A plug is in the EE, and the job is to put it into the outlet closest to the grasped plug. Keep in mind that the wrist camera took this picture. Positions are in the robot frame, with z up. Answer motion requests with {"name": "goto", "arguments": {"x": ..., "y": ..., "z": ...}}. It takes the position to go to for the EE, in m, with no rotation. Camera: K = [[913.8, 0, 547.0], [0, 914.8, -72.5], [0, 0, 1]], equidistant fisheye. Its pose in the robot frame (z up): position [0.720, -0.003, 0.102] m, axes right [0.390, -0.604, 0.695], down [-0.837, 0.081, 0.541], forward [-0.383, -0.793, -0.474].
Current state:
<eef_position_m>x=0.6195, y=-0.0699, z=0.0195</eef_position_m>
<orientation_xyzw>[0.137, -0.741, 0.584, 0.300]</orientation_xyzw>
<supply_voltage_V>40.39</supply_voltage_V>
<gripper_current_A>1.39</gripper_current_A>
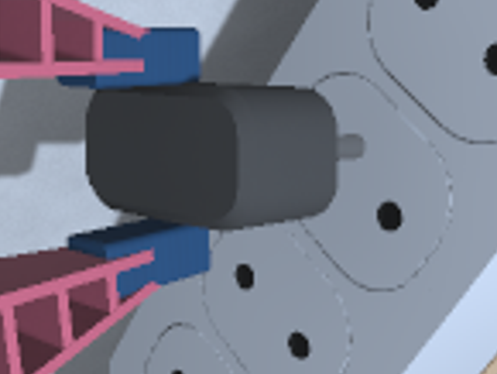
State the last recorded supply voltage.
40.39 V
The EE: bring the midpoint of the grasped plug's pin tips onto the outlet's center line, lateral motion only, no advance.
{"name": "goto", "arguments": {"x": 0.6175, "y": -0.0692, "z": 0.0279}}
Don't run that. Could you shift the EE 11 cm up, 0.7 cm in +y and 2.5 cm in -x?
{"name": "goto", "arguments": {"x": 0.5945, "y": -0.0629, "z": 0.1295}}
